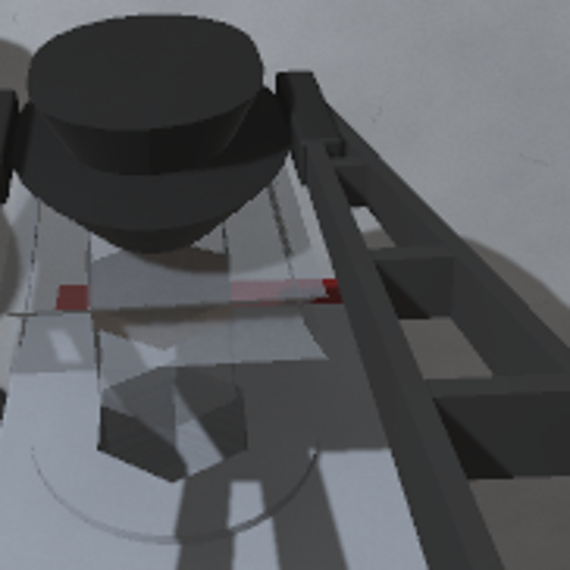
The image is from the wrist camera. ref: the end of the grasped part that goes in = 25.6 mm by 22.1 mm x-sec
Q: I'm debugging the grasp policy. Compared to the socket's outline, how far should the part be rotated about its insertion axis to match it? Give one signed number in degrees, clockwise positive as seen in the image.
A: 3°
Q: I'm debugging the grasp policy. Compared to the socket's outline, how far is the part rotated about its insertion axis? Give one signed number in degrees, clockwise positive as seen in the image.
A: -3°
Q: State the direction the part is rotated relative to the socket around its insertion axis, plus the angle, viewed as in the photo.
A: counterclockwise, 3°
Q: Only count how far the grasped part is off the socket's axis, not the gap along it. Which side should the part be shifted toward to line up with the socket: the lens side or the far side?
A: the far side
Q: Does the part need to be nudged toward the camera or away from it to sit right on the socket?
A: Away from it
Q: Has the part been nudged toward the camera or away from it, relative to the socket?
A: Toward it
